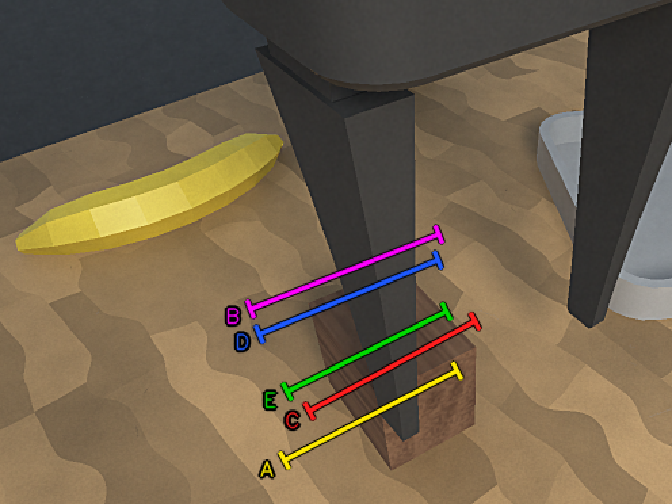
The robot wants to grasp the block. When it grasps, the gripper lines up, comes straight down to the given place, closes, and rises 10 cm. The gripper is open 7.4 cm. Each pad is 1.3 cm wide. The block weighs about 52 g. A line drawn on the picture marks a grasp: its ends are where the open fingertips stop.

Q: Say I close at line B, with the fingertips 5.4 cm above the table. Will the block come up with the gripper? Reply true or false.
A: false
